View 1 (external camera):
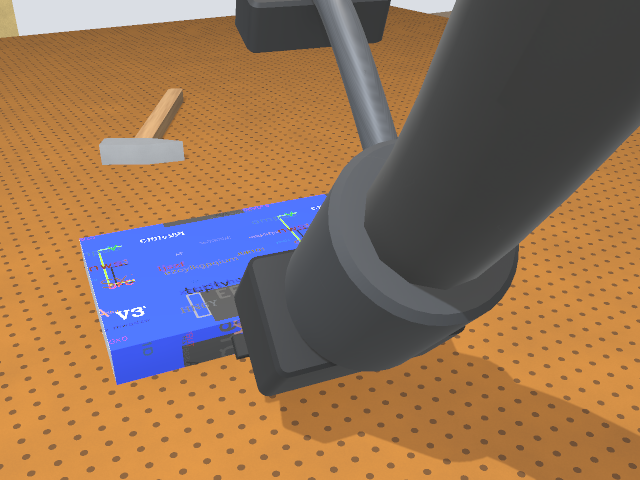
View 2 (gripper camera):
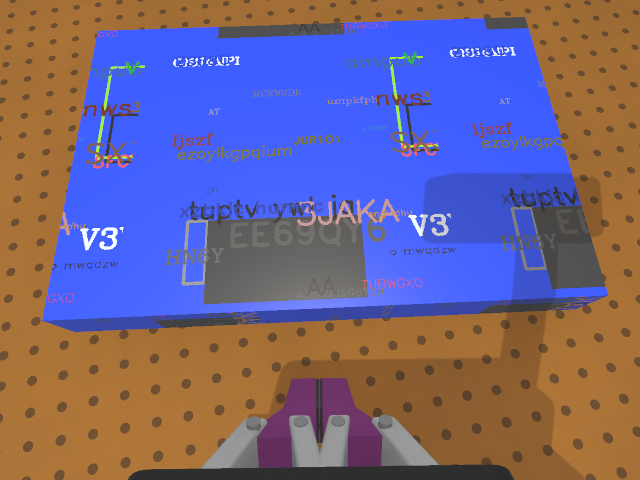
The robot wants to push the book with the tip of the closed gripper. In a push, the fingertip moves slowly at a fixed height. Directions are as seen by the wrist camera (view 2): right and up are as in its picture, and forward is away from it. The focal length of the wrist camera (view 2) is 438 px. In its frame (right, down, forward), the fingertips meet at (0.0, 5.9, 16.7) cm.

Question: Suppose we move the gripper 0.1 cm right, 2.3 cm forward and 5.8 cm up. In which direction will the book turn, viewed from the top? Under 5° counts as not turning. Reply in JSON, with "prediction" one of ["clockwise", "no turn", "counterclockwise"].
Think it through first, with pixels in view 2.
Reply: The push goes from (319, 395) to (320, 242).
In view 2, it goes mostly up.
The center of mass is at (319, 160).
The push's line passes through the center of mass.
Pushing up, through the center of mass, slides it with almost no turn.
Answer: {"prediction": "no turn"}
